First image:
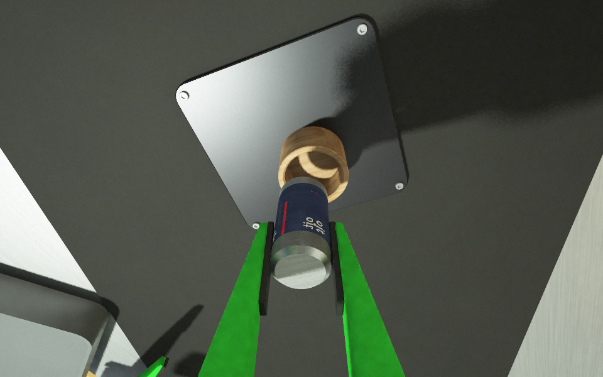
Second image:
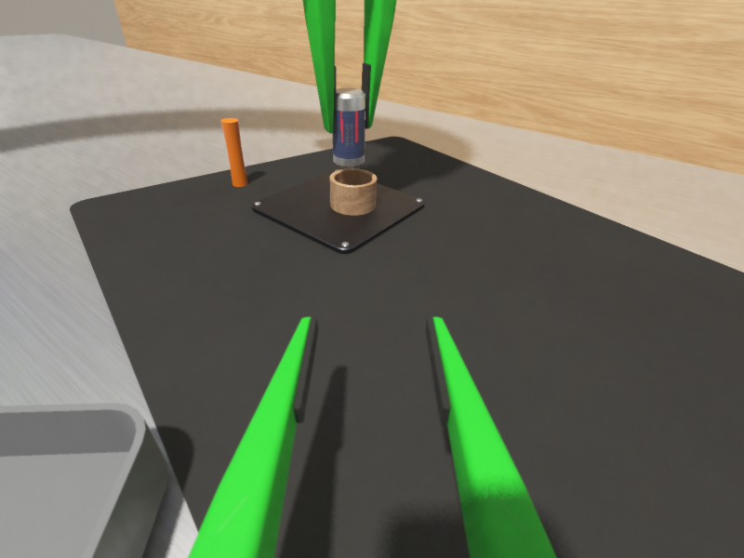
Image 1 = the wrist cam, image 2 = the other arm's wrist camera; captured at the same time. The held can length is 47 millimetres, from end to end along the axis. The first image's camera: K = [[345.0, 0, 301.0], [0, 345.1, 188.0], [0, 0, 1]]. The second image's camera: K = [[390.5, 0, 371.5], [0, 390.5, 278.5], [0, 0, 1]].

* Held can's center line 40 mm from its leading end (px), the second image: (348, 102)
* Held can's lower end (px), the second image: (348, 163)

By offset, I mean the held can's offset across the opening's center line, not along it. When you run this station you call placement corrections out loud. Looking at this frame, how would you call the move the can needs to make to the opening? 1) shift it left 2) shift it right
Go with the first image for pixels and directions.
2

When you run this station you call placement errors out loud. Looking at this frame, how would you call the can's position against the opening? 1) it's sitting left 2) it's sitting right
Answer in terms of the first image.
1

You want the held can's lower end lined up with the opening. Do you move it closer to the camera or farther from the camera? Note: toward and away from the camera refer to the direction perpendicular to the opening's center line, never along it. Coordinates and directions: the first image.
Closer

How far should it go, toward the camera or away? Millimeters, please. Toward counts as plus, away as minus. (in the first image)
+1 mm

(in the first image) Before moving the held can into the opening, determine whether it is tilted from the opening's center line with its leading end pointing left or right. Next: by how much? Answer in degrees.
Right, 1°
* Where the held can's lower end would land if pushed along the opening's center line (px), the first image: (303, 180)
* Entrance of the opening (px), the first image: (313, 177)
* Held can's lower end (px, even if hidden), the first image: (303, 194)
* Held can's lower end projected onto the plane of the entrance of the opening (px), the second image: (348, 178)
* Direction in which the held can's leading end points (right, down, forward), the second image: [-0.03, 0.79, 0.61]
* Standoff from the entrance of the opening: 12 mm
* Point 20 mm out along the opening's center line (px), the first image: (314, 202)
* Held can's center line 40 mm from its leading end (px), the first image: (300, 257)
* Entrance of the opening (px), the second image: (353, 177)

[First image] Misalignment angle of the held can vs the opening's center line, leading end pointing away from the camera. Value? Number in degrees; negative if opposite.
0
